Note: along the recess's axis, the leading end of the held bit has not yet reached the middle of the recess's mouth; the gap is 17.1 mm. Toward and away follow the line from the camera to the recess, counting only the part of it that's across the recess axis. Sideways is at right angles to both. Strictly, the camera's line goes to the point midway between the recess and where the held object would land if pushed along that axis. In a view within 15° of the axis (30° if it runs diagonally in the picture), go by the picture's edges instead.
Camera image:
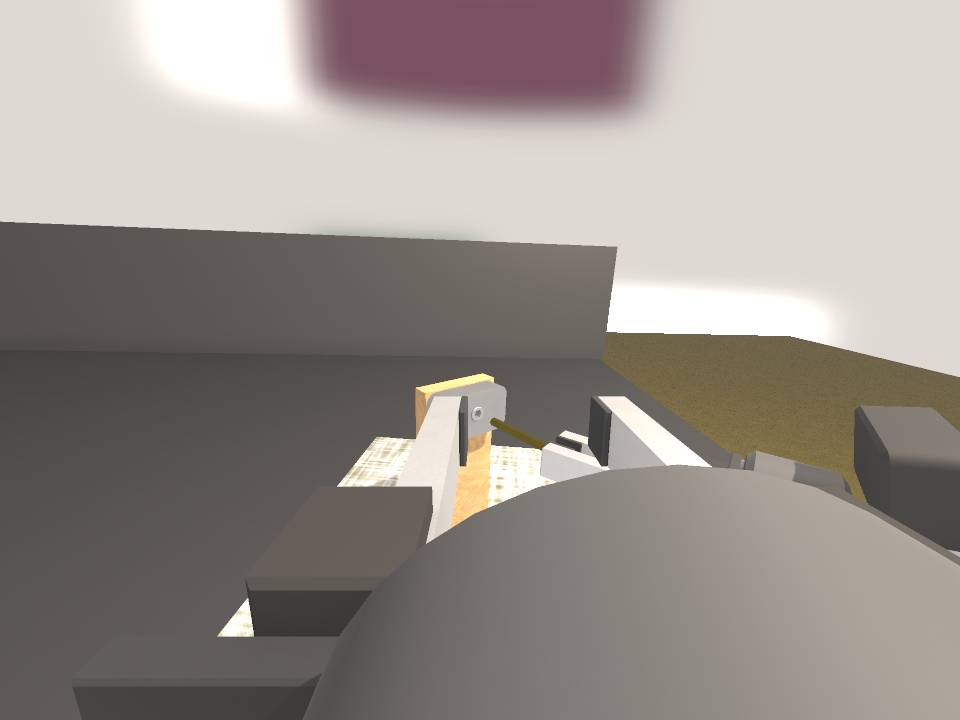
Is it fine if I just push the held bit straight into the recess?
Yes. It's lined up and straight, so guide it straight in.
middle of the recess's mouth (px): (478, 414)
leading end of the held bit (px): (492, 421)
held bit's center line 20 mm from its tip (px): (511, 430)
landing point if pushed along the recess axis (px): (478, 413)
